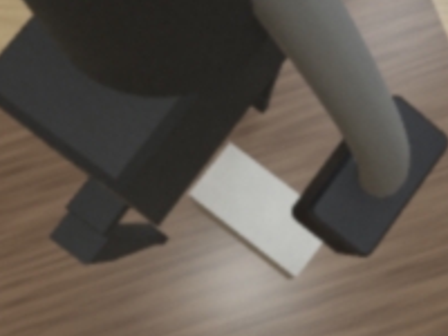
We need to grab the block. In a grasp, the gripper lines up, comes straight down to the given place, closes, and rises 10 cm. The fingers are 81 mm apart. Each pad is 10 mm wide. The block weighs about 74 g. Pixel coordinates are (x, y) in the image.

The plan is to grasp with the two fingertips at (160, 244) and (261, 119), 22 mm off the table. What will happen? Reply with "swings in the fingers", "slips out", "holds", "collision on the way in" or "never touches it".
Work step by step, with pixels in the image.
Way in: clear.
The fingers overlap it by 20 mm from their tips.
Width at the pads: 30 mm
Once gripped, the pads press on it head-on.
Weight: about 74 g
Center of mass: (261, 215), 30 mm horizontally from the middle of where it's gripped
The pads can hold that.
Answer: holds
